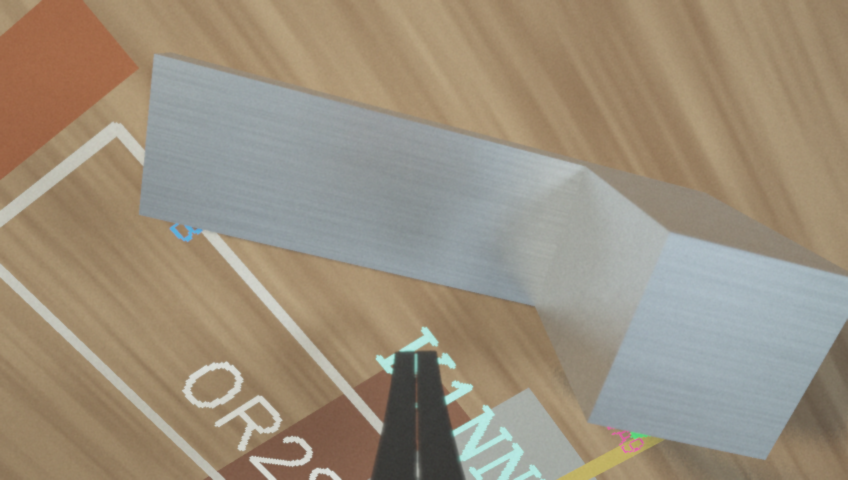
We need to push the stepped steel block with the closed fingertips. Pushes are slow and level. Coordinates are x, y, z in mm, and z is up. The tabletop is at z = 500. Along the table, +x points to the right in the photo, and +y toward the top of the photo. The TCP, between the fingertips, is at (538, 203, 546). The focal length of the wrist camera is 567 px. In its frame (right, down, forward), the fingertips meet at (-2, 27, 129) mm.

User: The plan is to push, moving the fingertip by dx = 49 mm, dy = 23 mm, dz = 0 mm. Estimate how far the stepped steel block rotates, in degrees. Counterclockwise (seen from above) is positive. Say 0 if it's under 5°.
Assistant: 0

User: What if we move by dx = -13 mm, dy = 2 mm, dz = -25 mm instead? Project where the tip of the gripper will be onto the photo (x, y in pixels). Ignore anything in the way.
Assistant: (368, 304)

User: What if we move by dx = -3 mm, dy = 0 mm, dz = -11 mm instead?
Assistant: (403, 335)

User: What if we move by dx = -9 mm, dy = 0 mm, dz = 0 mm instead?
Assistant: (376, 360)
